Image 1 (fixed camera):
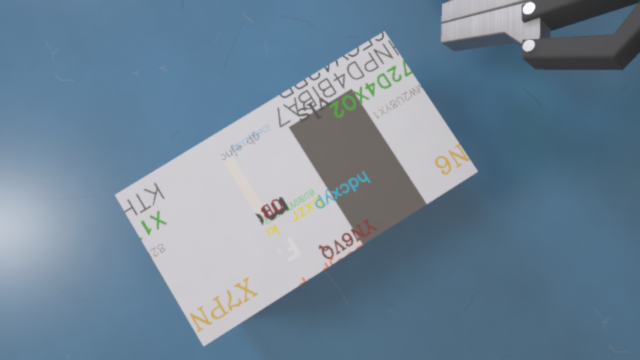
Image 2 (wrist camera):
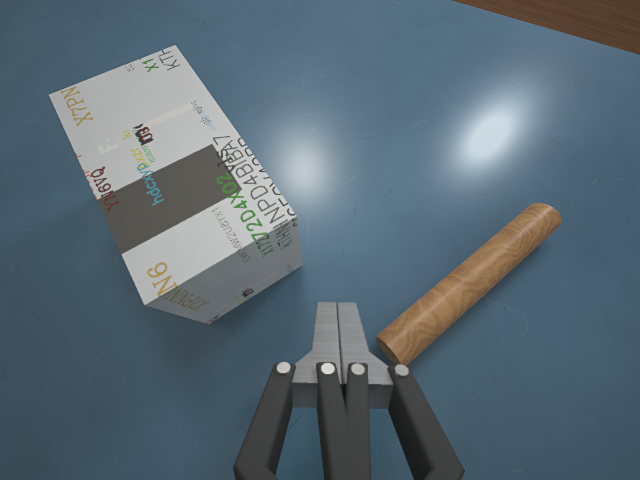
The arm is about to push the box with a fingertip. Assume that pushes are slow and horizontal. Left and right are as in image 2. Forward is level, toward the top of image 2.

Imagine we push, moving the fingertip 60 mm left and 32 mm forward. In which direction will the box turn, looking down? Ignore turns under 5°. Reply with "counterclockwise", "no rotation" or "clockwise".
clockwise

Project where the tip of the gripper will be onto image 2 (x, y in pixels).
[216, 249]

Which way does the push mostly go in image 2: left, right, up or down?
left

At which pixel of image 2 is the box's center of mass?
[192, 191]

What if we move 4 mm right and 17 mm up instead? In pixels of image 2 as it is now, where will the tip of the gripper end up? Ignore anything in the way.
[347, 308]

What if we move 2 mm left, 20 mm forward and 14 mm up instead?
[332, 265]

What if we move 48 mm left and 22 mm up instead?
[219, 305]

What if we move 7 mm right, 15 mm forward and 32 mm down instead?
[343, 295]

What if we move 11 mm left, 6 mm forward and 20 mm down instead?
[313, 307]

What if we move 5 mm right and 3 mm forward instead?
[347, 306]
